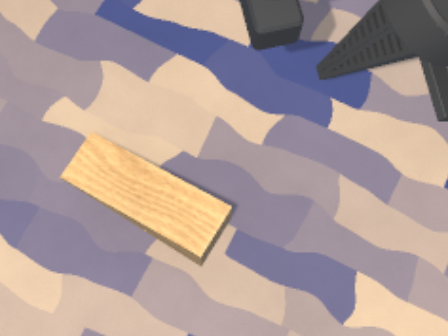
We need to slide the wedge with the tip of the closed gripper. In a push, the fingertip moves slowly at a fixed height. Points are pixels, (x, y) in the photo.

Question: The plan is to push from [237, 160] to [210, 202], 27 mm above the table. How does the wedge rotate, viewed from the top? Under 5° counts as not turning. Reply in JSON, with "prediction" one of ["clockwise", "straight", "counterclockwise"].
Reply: {"prediction": "clockwise"}
